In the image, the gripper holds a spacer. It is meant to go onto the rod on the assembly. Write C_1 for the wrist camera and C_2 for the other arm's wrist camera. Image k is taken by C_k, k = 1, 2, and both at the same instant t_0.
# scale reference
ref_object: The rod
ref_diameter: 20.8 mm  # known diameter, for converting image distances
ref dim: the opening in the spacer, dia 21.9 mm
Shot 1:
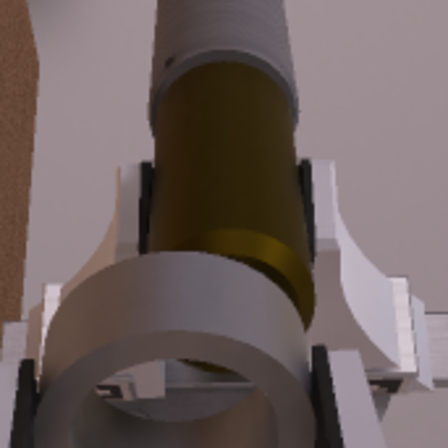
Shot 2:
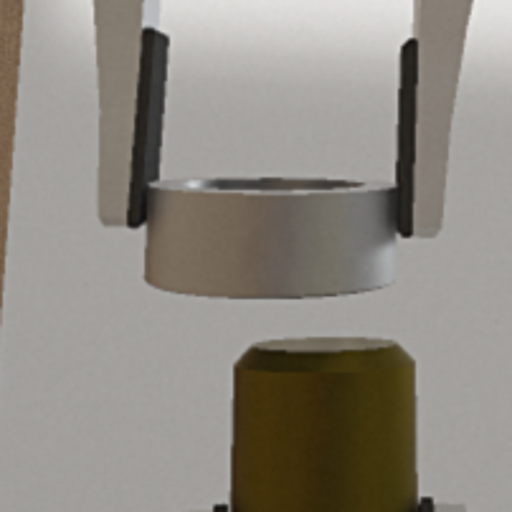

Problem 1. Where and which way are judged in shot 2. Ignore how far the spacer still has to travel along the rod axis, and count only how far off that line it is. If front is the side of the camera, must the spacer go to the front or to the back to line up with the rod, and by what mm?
To the front, 2 mm.

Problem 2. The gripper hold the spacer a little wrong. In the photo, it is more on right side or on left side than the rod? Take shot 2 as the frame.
Left side

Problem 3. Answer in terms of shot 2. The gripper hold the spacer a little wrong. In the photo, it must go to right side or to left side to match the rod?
Right side

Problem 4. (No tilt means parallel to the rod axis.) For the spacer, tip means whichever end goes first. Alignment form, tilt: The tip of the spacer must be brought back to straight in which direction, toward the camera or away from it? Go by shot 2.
The tip must be brought back 6.3° toward the camera.

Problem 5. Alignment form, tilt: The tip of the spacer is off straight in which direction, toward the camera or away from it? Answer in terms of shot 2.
The tip is off straight by 6.3° away from the camera.
